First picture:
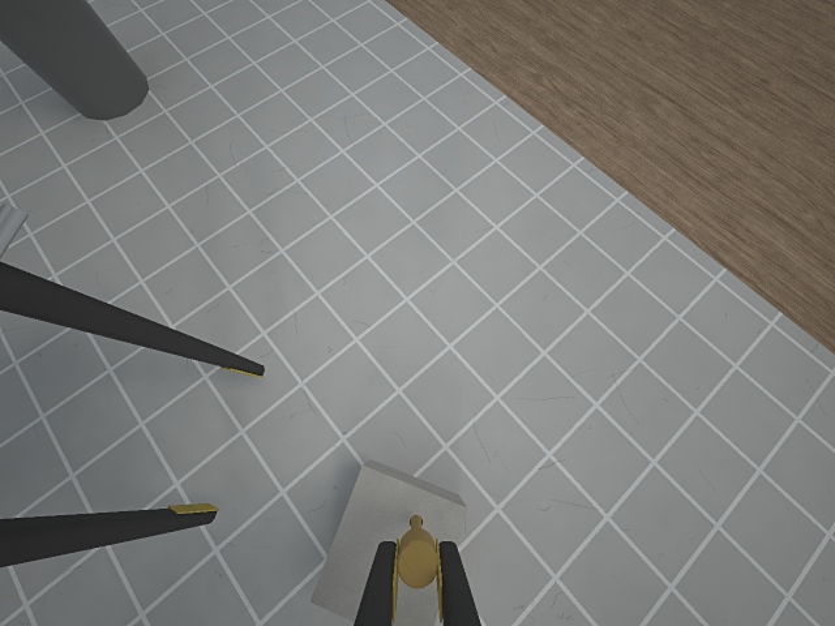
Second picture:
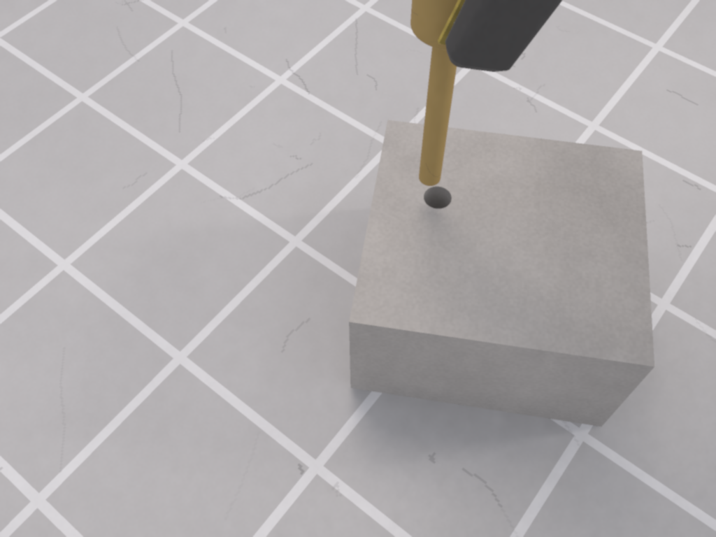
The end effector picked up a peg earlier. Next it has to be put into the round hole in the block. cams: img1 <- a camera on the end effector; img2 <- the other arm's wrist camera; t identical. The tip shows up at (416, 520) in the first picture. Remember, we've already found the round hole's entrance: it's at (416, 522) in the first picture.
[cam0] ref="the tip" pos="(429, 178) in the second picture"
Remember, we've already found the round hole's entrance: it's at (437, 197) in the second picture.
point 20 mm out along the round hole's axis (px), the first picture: (416, 535)
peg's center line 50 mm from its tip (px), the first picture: (417, 561)
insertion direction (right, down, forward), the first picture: [-0.01, 0.32, 0.95]
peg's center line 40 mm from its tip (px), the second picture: (449, 15)
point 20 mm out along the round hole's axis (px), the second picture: (447, 133)
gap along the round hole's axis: 7.1 mm
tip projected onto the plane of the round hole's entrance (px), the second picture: (426, 199)
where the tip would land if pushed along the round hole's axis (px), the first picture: (416, 516)
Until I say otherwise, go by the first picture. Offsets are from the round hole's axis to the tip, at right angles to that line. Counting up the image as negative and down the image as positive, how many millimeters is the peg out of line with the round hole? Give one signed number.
-2.4 mm
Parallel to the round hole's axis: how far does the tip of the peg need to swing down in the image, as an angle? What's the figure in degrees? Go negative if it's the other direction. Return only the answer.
-0.3
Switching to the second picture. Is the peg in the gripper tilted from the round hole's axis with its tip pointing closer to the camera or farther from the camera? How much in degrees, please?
closer, 0.2 degrees
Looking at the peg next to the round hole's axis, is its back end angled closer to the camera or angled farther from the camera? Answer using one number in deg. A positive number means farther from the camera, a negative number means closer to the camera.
+0.2
